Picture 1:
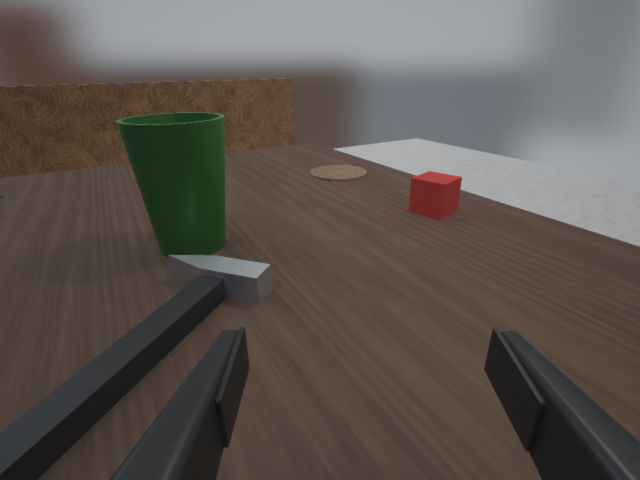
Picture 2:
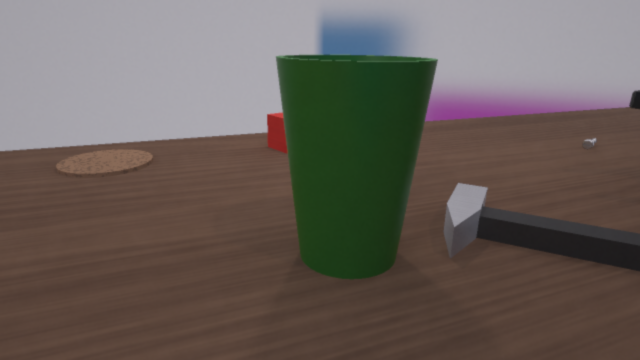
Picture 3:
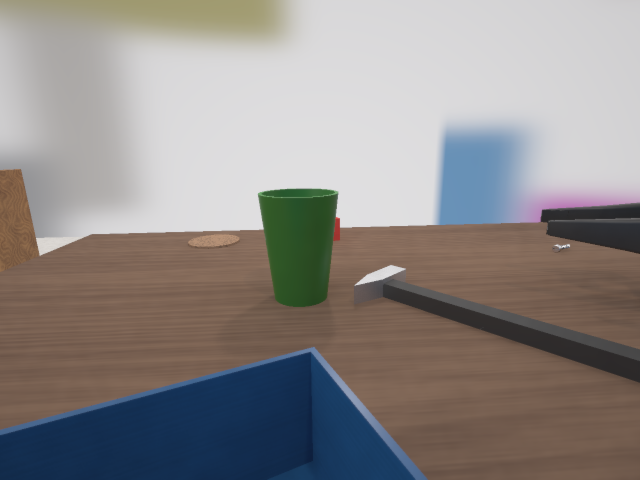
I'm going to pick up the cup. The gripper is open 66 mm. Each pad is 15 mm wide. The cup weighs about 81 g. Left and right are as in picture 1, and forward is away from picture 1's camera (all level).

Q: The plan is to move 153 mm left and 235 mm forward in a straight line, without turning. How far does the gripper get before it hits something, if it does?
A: About 246 mm
